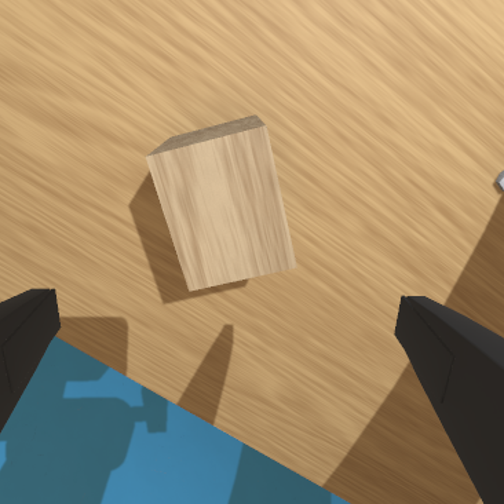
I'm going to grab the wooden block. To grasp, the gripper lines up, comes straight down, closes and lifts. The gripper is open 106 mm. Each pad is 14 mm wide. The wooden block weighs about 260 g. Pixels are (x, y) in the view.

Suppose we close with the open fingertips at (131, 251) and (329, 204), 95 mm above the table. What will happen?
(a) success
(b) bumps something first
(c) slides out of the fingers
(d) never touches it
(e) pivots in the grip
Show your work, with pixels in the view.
Way in: clear.
Between the pads: nothing. They close 10 mm short of it.
Answer: d
